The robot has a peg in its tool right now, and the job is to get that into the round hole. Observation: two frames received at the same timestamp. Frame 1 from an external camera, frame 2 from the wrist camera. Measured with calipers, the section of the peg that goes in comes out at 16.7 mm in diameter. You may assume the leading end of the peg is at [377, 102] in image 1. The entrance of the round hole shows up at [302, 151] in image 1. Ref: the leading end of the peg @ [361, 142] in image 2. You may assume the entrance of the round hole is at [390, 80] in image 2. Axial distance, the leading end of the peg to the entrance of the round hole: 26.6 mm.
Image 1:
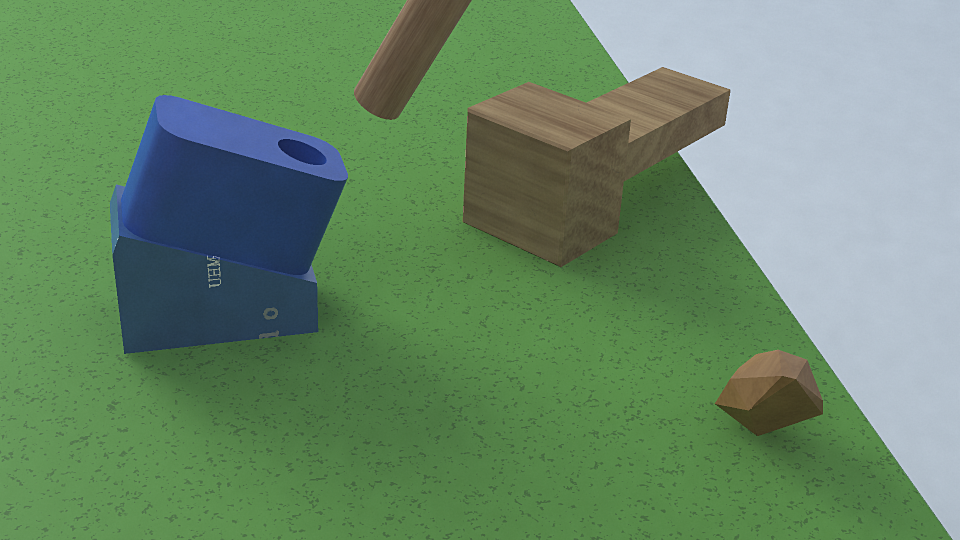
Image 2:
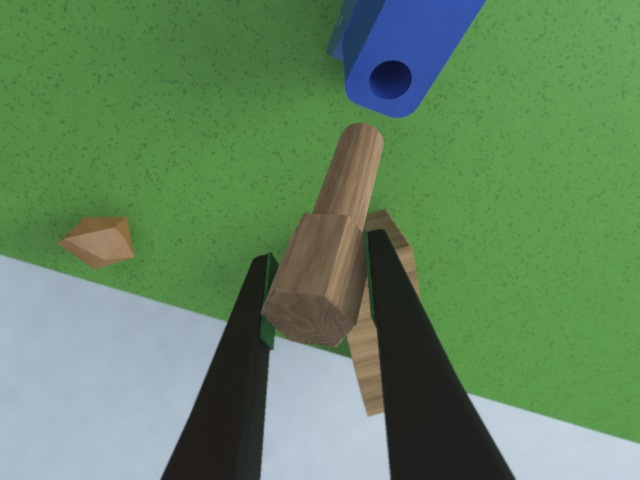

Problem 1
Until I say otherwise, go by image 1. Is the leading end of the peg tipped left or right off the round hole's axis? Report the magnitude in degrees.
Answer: 7° left
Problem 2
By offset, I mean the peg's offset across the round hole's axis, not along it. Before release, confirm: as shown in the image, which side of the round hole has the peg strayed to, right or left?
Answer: Right
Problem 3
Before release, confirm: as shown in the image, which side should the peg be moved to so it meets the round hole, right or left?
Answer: Left
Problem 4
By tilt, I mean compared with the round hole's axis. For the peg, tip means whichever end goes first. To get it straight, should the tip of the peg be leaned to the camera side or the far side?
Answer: Lean it 12° to the camera side.
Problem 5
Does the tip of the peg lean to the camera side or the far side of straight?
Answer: It leans to the far side, by 12°.
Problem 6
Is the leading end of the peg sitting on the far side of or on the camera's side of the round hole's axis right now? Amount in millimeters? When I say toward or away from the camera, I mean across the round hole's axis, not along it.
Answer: 2.5 mm to the camera's side
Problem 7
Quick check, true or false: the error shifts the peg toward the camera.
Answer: True
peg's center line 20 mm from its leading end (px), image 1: [406, 54]
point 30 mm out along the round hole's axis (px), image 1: [335, 70]
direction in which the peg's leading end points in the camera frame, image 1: [-0.50, 0.68, 0.53]
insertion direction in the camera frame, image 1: [-0.40, 0.83, 0.38]
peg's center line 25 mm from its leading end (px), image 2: [349, 182]
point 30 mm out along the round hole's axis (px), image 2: [399, 123]
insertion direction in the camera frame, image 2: [0.00, -0.73, 0.68]
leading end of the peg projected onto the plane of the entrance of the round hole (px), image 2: [357, 104]
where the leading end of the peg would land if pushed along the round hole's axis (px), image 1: [347, 173]
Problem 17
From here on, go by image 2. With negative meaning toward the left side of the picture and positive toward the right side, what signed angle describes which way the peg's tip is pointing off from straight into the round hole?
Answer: +13°
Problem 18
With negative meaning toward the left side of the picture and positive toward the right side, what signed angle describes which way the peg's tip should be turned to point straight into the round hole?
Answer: -13°
